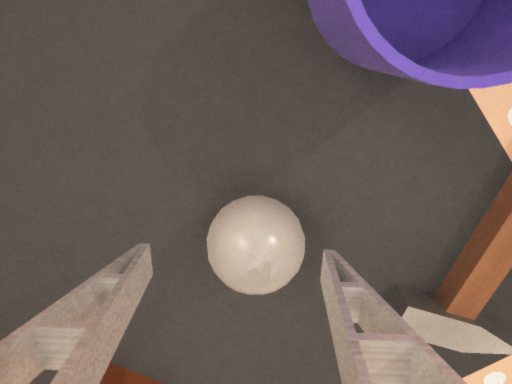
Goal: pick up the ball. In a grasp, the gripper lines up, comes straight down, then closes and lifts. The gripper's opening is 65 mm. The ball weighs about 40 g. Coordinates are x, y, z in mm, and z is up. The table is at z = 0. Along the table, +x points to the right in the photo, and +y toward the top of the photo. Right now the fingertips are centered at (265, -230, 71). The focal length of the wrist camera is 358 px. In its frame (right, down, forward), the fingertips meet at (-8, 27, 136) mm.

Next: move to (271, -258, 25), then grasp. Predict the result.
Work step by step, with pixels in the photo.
Open fingertips: (194, 255) and (317, 259)
Their height above the table: 25 mm
Way in: clear.
The fingers overlap it by 26 mm from their tips.
Width at the pads: 49 mm
Once gripped, the pads press on it head-on.
Weight: about 40 g
Center of mass: (255, 243), 8 mm horizontally from the middle of where it's gripped
The pads can hold that.
Answer: It's held firmly, and lifts cleanly.

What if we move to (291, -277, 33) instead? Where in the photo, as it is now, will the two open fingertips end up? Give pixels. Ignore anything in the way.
(230, 296) and (354, 300)

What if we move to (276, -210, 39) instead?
(191, 180) and (339, 185)
